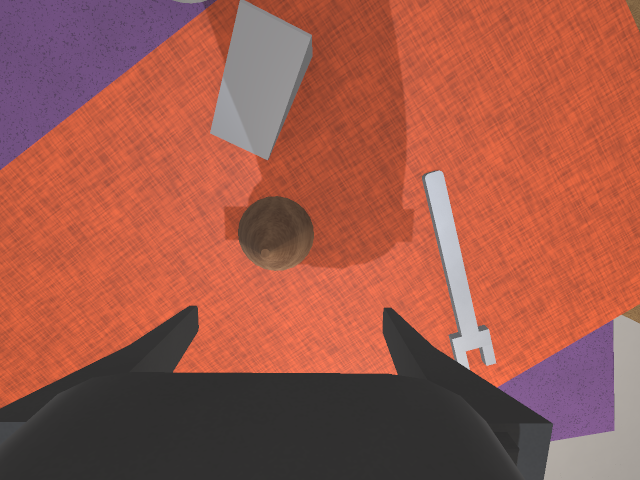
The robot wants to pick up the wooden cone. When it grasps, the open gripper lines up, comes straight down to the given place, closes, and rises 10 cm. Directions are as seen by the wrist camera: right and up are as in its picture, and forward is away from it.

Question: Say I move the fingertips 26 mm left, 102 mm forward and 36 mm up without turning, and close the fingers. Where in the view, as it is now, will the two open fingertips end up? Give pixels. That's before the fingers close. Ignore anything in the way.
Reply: [210, 240] and [324, 242]

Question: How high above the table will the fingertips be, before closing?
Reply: 53 mm

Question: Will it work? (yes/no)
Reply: yes

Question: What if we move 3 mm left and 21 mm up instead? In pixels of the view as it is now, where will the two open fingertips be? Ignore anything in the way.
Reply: [190, 273] and [375, 275]

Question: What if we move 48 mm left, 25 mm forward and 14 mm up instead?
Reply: [124, 280] and [284, 282]
